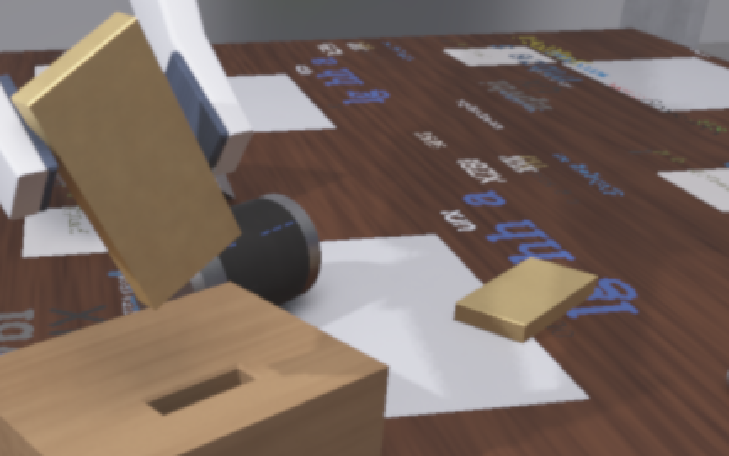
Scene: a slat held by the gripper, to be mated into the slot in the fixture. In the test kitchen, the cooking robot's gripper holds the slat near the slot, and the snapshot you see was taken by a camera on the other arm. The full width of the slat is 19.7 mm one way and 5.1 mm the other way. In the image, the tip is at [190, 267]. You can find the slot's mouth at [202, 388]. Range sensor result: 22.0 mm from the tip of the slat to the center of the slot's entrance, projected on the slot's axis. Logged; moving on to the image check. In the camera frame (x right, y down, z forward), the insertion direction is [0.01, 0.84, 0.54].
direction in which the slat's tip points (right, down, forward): [0.37, 0.59, 0.72]
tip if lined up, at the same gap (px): [199, 272]
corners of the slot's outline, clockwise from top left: [145, 399], [238, 365], [257, 377], [164, 413]

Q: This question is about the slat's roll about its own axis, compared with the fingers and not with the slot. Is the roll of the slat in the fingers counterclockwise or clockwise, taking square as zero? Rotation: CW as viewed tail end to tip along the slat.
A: counterclockwise

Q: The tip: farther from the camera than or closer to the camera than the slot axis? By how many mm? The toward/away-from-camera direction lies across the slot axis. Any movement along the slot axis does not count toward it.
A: farther, 2.0 mm

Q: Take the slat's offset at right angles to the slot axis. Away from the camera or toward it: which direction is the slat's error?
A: Away from the camera.

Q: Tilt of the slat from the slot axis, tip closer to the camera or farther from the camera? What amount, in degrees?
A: farther, 17 deg

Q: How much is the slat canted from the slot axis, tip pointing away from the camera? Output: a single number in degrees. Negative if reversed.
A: 17
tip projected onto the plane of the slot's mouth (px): [194, 382]

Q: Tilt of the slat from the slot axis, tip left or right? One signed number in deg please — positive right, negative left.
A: 22

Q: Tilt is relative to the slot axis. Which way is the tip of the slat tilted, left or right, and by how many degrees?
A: Right, 22 degrees
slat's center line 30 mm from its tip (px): [107, 117]

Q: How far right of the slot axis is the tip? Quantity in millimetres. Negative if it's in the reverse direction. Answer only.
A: -1.5
